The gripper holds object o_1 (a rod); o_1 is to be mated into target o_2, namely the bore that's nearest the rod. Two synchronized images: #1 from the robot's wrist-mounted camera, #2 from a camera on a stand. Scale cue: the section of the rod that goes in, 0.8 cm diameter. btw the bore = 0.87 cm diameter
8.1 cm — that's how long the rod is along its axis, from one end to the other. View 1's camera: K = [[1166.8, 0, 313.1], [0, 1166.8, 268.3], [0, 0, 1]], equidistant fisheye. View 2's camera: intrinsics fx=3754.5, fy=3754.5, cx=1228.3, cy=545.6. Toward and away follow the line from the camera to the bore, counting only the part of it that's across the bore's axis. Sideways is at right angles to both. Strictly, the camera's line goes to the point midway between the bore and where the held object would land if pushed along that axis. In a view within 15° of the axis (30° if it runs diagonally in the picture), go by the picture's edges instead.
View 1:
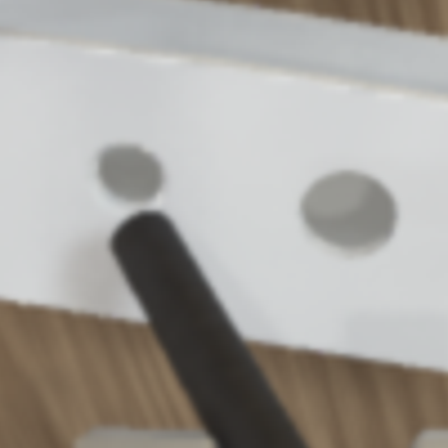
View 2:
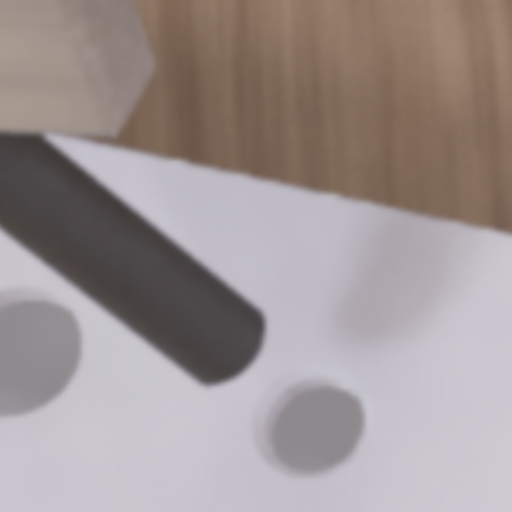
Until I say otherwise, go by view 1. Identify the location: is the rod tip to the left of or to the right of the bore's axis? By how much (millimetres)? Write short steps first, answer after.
Leading end at [140, 233], bore at [127, 180]
Gap along the axis ≈ 10.5 mm
Pushed straight in, it lands at [157, 193]
Its miss has a component of 32.8 px right
Scale that way ≈ 8.0 px/mm
Offset = 32.8 / 8.0 = 4.1 mm
Answer: Right, 4.1 mm
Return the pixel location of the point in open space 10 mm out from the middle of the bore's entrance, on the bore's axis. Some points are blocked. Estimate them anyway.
[108, 217]
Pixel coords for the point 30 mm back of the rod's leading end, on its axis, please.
[240, 411]
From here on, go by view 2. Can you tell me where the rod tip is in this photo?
[237, 352]
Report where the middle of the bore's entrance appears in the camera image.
[312, 420]
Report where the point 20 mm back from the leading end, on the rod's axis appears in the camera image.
[63, 215]
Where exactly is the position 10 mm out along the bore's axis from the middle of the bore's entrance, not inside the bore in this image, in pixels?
[278, 377]
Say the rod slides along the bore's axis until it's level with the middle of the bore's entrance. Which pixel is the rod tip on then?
[273, 398]
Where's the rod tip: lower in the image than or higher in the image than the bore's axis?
Higher
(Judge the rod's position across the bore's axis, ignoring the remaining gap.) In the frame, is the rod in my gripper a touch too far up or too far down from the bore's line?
up
